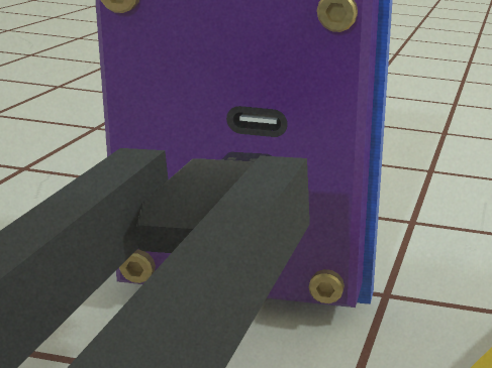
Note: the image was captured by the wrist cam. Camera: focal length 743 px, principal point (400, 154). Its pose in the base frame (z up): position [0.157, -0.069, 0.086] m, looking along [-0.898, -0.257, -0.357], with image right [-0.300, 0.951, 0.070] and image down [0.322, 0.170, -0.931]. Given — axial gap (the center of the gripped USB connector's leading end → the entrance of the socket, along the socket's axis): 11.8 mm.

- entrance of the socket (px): (257, 121)
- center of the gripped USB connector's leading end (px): (250, 159)
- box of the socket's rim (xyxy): [233, 112, 280, 130]
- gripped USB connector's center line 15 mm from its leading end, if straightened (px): (221, 196)
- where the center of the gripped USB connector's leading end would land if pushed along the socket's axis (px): (268, 135)
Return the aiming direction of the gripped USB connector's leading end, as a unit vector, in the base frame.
[-0.99, -0.17, 0.00]
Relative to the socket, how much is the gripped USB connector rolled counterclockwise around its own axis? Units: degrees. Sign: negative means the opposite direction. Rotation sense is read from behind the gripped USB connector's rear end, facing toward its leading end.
+4
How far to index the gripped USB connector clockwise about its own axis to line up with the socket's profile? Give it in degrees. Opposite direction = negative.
+4
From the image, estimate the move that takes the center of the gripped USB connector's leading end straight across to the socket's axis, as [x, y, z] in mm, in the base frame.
[0.5, -2.0, 2.5]
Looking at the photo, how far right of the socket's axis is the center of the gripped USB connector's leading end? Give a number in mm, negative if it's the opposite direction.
+2
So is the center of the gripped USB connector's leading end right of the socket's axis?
yes
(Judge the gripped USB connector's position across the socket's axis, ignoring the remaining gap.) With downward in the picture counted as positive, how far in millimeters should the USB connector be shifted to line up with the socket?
-3 mm
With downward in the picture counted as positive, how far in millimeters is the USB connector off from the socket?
+3 mm
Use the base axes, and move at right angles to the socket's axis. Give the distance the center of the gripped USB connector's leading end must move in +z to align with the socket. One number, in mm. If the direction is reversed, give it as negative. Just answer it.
+2
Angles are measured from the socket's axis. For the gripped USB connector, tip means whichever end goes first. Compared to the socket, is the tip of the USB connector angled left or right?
Right.
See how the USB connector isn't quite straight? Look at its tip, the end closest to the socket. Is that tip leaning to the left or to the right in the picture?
Right
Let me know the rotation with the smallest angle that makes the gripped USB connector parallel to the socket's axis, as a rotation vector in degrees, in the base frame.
[0, 0, 3]
